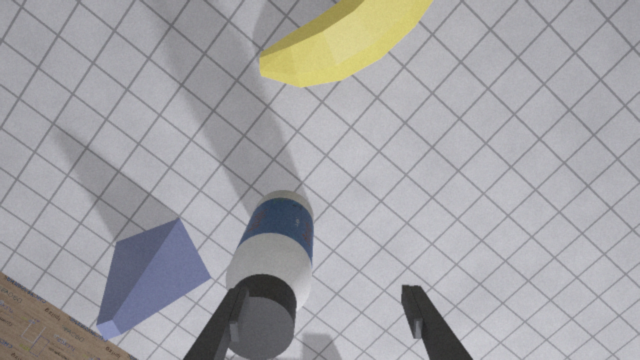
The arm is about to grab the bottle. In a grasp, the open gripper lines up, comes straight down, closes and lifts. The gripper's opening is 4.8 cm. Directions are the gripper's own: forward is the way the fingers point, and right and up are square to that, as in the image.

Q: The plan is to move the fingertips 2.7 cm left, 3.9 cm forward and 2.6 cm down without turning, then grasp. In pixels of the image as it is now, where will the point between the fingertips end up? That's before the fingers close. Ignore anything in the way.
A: (263, 296)

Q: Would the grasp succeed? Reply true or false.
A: true

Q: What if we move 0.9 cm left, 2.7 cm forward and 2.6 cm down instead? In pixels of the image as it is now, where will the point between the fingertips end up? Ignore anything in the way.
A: (302, 312)

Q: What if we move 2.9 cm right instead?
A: (416, 292)

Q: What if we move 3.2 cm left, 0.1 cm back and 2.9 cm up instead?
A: (215, 211)
